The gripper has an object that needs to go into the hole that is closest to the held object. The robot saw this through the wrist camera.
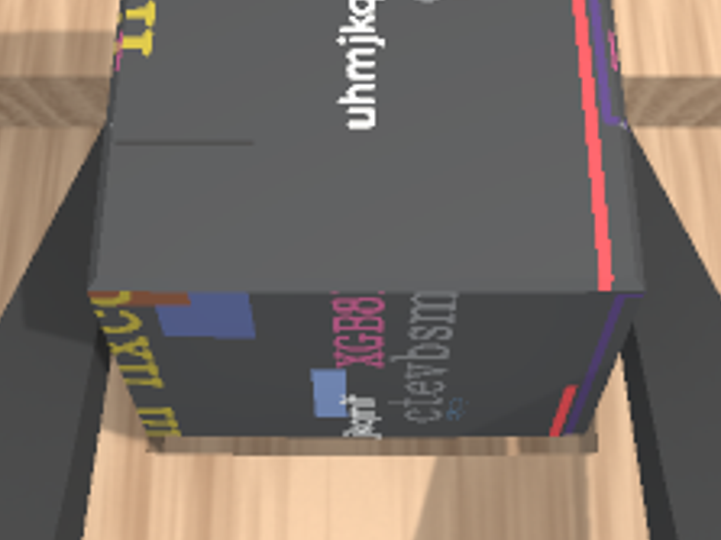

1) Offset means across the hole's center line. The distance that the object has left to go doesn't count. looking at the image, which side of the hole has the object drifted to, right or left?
left
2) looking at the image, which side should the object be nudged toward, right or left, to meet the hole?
right
